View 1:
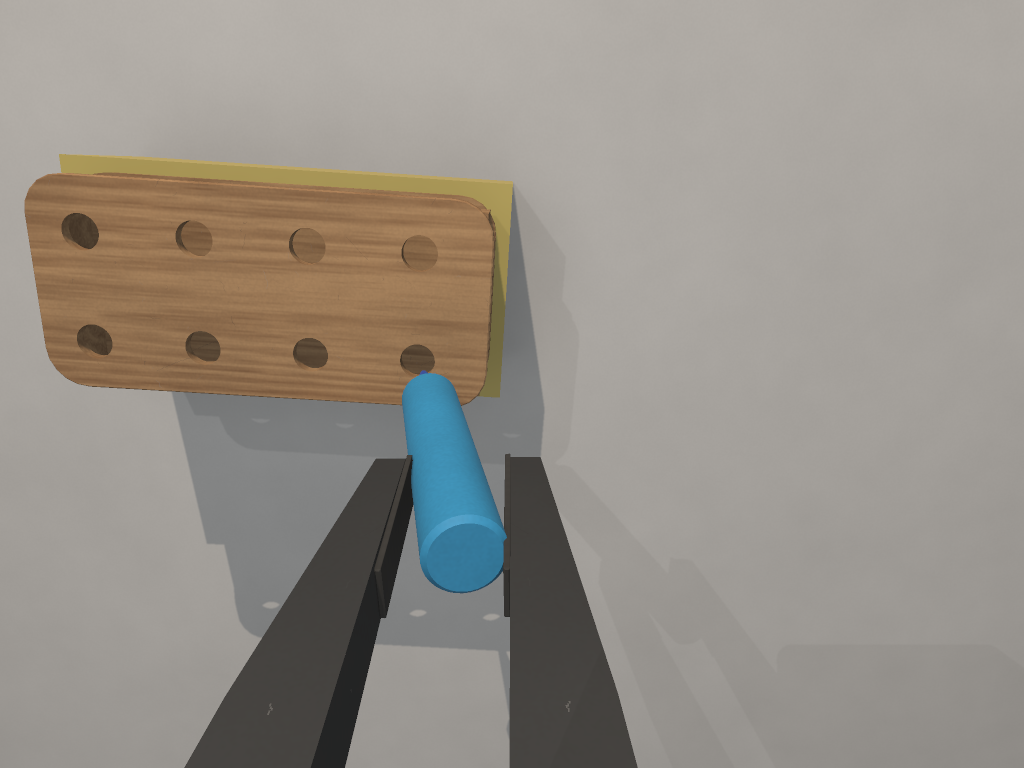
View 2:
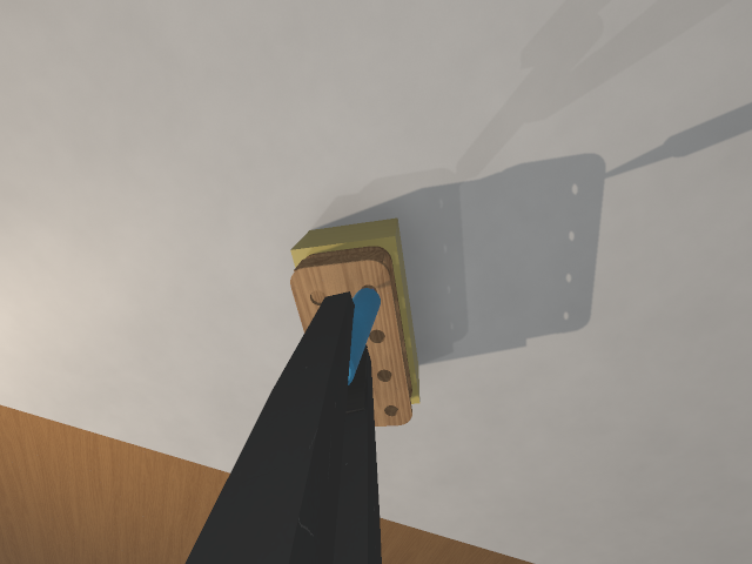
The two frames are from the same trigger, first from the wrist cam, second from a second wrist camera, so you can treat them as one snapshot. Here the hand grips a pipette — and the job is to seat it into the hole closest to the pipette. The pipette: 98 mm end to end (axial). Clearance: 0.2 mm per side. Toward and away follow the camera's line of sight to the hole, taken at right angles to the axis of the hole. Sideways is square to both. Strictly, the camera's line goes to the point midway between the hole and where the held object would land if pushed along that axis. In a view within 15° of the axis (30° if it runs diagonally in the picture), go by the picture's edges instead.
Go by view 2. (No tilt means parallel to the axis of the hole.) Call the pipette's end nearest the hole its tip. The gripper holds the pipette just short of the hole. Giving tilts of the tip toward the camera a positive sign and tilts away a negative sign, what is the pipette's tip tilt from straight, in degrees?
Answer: -10°
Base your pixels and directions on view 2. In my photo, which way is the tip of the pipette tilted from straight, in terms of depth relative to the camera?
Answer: Away from the camera
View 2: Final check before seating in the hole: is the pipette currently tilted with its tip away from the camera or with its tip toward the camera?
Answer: It is tilted with its tip 10° away from the camera.
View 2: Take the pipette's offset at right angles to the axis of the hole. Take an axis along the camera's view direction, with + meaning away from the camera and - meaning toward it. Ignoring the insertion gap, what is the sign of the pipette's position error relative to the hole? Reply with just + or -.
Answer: -
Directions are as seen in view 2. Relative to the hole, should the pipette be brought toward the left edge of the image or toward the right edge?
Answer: It should be brought toward the left edge.
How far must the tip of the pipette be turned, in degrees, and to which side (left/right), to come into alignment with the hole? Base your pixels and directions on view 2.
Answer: 4 degrees, left
